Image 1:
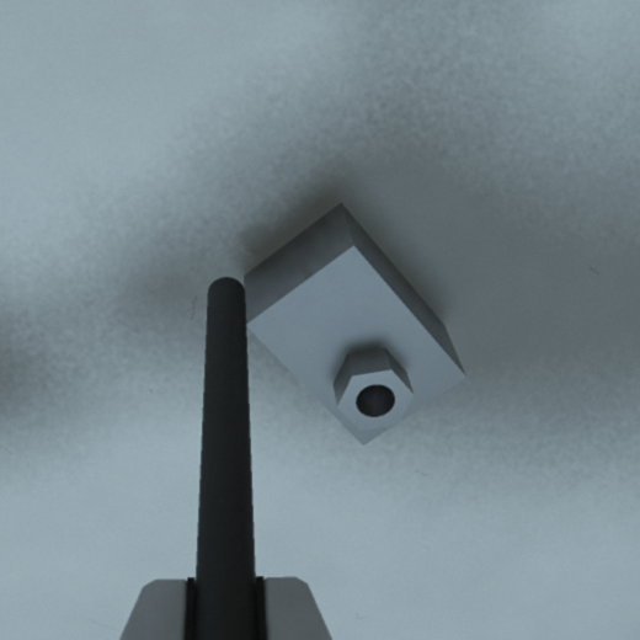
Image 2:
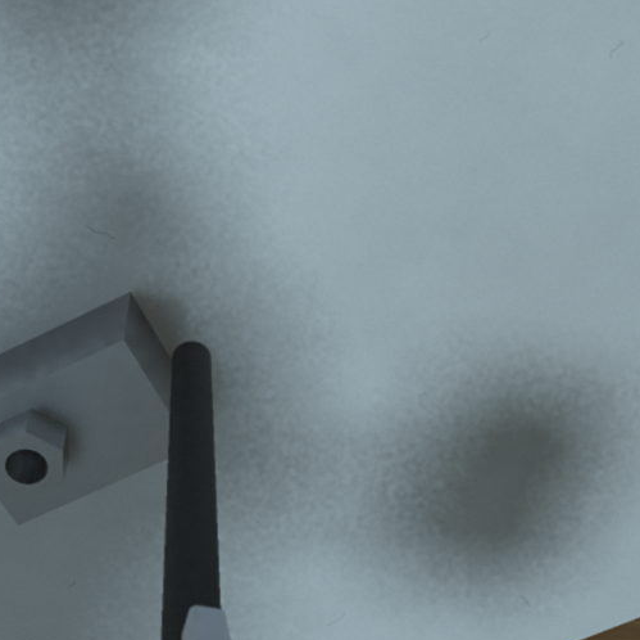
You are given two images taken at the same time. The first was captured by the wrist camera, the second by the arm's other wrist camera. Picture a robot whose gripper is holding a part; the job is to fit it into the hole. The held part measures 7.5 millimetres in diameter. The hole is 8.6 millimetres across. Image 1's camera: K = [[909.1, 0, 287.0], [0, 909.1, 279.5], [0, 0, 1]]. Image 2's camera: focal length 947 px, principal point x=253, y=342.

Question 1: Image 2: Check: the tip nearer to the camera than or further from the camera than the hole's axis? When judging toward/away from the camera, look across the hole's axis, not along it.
Nearer
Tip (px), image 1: x=226, y=293
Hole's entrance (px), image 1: x=375, y=400
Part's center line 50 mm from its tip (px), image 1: x=226, y=449
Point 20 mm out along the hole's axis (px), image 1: x=390, y=459
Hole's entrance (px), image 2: x=26, y=466
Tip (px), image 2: x=191, y=358
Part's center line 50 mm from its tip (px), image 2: x=191, y=521
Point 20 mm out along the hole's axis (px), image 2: x=9, y=529
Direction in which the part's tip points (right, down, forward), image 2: [-0.06, -0.45, 0.89]
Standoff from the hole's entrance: 1.2 mm
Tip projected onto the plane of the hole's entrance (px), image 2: x=191, y=355
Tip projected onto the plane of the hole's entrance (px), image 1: x=226, y=291
